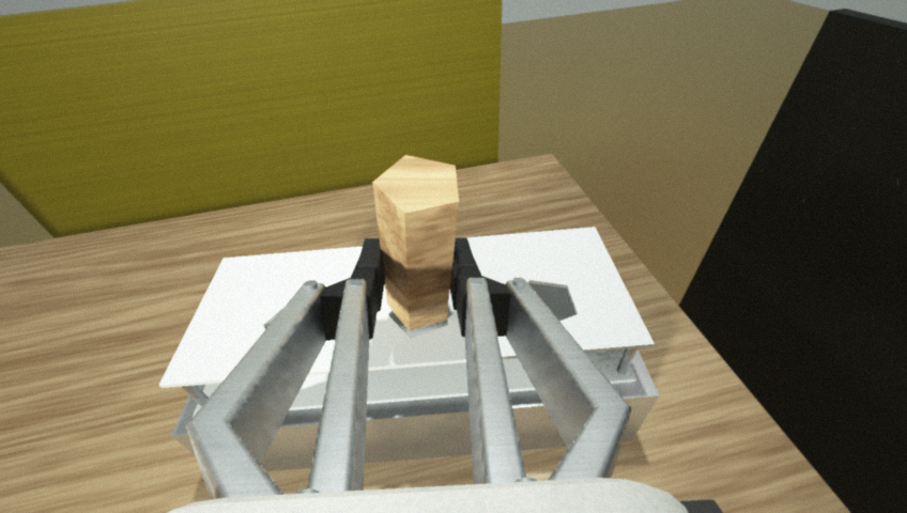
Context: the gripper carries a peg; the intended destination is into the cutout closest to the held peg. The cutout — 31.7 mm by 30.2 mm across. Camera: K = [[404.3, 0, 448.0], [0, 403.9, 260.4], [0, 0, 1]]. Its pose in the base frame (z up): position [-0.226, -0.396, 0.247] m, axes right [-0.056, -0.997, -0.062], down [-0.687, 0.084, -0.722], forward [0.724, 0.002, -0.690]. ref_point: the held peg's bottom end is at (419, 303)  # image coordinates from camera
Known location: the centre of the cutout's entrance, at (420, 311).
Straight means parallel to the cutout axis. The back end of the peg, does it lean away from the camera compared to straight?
No
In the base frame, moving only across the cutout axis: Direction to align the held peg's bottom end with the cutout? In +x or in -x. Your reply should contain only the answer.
-x
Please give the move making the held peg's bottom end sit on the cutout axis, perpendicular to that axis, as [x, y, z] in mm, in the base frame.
[-2.0, 0.0, 0.0]
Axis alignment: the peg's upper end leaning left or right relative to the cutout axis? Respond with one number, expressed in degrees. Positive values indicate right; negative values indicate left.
5
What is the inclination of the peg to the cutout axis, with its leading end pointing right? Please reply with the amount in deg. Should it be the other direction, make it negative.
-5
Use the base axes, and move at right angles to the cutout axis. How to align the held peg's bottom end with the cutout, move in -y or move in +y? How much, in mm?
0.0 mm
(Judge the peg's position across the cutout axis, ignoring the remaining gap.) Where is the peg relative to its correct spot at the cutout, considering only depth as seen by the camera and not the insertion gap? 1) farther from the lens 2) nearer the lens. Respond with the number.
1
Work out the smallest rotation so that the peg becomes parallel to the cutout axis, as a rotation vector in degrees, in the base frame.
[-6, 8, 0]
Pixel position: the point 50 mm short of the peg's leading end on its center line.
(419, 237)
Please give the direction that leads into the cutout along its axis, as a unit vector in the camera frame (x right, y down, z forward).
[0.06, 0.72, 0.69]
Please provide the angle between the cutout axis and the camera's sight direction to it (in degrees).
40°
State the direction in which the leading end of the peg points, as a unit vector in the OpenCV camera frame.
[-0.05, 0.63, 0.78]
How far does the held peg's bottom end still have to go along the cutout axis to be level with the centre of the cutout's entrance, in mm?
4.1 mm
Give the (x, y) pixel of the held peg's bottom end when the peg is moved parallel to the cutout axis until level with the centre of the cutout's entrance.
(420, 308)
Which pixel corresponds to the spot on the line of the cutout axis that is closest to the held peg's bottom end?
(419, 306)
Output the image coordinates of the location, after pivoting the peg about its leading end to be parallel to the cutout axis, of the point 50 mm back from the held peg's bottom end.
(406, 226)
